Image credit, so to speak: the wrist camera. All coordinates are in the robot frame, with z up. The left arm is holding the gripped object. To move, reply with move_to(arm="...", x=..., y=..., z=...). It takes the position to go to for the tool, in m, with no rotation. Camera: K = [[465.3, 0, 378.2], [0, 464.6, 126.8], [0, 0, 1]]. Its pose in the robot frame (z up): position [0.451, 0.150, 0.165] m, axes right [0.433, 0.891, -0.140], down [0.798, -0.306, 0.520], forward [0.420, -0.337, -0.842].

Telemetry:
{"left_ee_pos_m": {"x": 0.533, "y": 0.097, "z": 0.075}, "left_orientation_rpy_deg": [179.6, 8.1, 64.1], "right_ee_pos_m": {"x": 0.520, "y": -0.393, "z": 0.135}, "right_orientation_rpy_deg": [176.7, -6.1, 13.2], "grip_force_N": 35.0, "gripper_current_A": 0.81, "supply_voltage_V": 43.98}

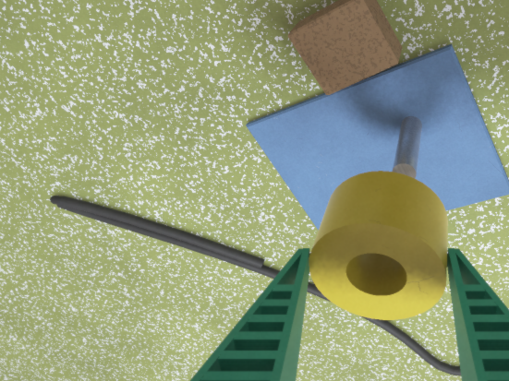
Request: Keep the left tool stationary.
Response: move_to(arm="left", x=0.533, y=0.097, z=0.075)
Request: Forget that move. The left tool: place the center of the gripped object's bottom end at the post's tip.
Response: move_to(arm="left", x=0.534, y=0.100, z=0.052)
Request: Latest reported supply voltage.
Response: 43.98 V
